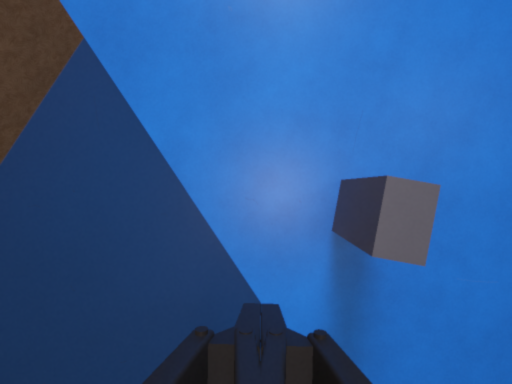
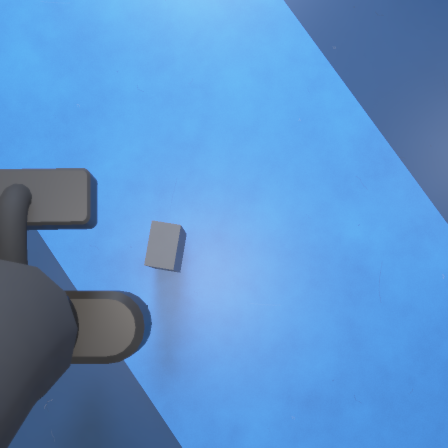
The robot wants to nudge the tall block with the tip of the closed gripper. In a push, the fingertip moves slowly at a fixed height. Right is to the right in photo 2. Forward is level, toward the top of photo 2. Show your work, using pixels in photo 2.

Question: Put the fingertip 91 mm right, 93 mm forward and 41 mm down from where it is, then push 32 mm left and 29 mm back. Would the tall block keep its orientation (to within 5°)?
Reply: Center of mass: (167, 248)
Path: (213, 197) to (173, 234)
Looking along the push, its line passes 7 mm right of the center of mass.
Pushing on the right turns it counterclockwise.
Answer: No.
